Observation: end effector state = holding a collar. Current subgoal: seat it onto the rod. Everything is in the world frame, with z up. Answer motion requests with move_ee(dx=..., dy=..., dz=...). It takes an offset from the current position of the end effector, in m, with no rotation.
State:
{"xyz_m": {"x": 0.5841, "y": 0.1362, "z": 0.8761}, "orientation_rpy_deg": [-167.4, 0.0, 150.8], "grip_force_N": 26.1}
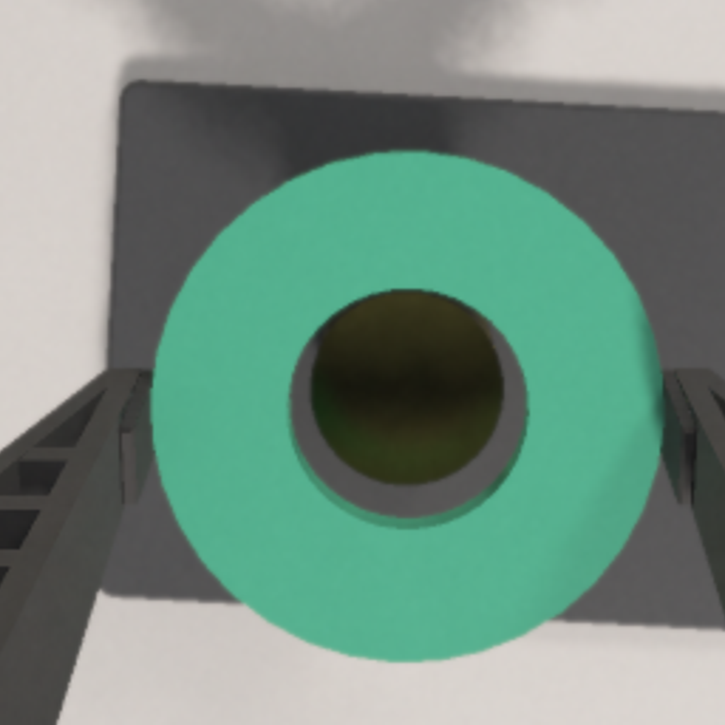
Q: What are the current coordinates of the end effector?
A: {"x": 0.5841, "y": 0.1362, "z": 0.8761}
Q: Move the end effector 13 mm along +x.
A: move_ee(dx=0.0130, dy=0.0000, dz=0.0000)
